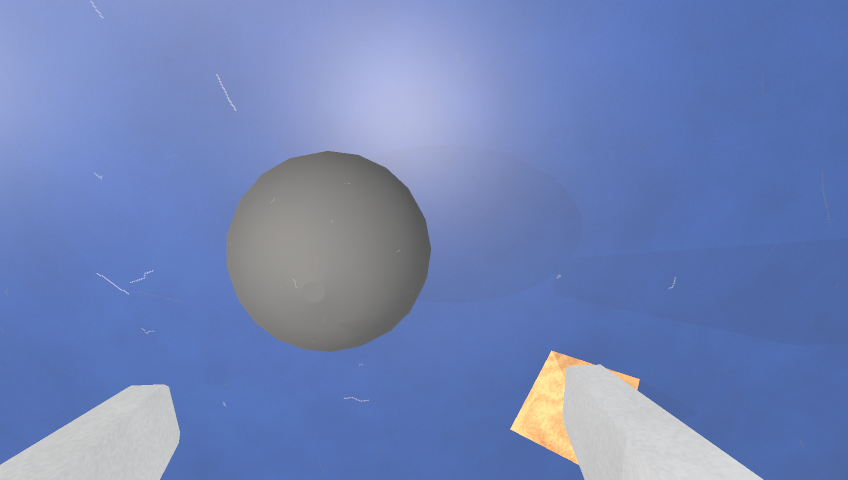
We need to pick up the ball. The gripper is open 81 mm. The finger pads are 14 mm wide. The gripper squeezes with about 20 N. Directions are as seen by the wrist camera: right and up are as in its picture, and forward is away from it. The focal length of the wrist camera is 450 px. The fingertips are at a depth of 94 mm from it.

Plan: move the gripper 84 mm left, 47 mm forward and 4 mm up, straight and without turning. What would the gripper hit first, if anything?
The ball

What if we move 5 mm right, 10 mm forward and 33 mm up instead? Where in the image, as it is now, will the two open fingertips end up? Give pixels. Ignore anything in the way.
(219, 250) and (570, 236)
